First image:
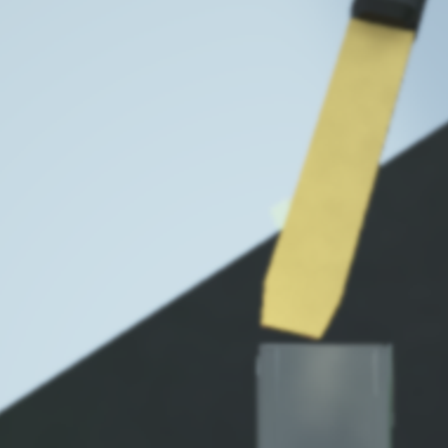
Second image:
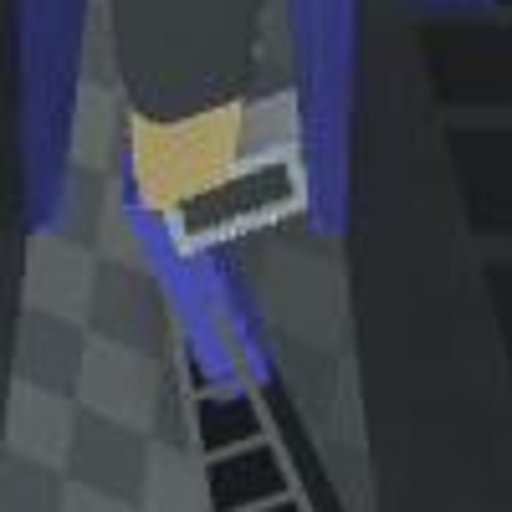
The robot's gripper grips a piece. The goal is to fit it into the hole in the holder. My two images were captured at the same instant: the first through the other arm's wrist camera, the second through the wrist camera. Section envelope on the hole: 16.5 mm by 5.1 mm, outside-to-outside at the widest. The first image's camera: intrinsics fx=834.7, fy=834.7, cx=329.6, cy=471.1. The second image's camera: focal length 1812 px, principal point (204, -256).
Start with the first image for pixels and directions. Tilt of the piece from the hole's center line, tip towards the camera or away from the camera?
Towards

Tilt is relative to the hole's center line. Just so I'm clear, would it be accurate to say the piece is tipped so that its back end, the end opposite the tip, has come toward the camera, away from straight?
No

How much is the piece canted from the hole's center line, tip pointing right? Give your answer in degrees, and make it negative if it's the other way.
-14

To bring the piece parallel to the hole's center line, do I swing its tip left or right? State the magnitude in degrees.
Right, 14 degrees

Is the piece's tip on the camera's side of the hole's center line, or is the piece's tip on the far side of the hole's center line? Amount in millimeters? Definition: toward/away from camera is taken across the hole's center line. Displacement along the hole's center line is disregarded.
Far side, 3.7 mm

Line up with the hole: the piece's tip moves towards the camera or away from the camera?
Towards
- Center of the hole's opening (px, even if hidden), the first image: (325, 348)
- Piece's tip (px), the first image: (291, 332)
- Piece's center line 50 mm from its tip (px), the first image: (357, 110)
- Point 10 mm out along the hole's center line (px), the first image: (326, 288)
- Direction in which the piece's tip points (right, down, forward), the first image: [-0.24, 0.91, -0.34]
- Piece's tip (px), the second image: (186, 194)
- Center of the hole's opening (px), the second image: (235, 198)
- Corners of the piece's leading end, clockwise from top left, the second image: (151, 203), (218, 179), (220, 186), (153, 210)
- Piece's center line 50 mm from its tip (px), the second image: (186, 115)
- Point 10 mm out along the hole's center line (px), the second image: (230, 215)
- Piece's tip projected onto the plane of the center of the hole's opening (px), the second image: (188, 189)
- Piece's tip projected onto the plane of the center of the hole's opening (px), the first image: (290, 350)

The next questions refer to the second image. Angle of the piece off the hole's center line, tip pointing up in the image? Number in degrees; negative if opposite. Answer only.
-24
